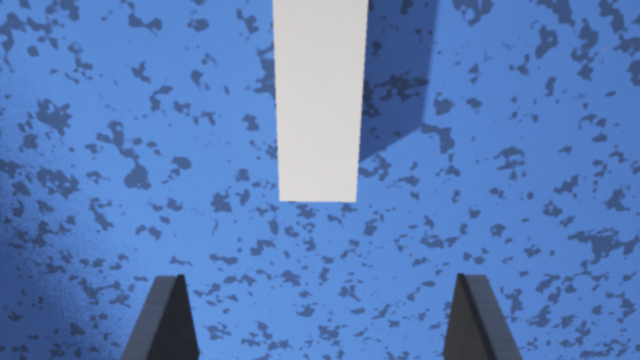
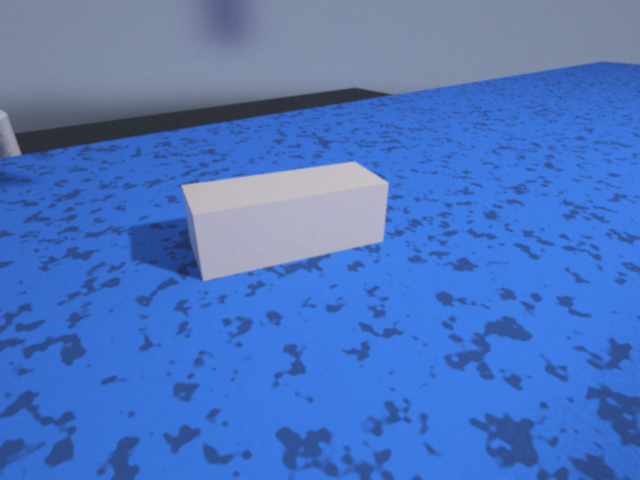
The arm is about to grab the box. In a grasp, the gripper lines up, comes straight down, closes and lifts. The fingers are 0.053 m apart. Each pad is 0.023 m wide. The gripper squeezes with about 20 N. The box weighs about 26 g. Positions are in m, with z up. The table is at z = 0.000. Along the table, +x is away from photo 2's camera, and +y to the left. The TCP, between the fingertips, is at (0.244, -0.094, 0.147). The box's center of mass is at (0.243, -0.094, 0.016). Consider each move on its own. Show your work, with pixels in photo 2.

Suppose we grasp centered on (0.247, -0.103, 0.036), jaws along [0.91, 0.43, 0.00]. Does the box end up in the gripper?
Open fingertips: (284, 158) and (328, 193)
Their height above the table: 0.036 m
Way in: clear.
Between the pads: nothing. They close 0.004 m short of it.
Answer: No

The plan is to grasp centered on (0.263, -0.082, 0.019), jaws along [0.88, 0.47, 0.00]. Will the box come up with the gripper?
Open fingertips: (250, 179) and (287, 214)
Their height above the table: 0.019 m
Way in: a finger hits the box at (308, 184).
Answer: No.

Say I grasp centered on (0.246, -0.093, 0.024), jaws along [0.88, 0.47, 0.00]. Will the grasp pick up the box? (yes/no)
Open fingertips: (265, 180) and (309, 218)
Their height above the table: 0.024 m
Way in: clear.
The fingers overlap it by 0.008 m from their tips.
Width at the pads: 0.035 m
Once gripped, the pads press on it head-on.
Weight: about 26 g
Center of mass: (287, 214), 0.001 m horizontally from the middle of where it's gripped
The pads can hold that.
Answer: yes

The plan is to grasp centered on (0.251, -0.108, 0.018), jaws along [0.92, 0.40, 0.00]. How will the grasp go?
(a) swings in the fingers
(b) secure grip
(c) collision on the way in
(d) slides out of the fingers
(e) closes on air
Open fingertips: (298, 187) and (338, 226)
Their height above the table: 0.018 m
Way in: clear.
The fingers overlap it by 0.014 m from their tips.
Width at the pads: 0.034 m
Once gripped, the pads press on it head-on.
Weight: about 26 g
Center of mass: (287, 214), 0.016 m horizontally from the middle of where it's gripped
The pads can hold that.
Answer: b
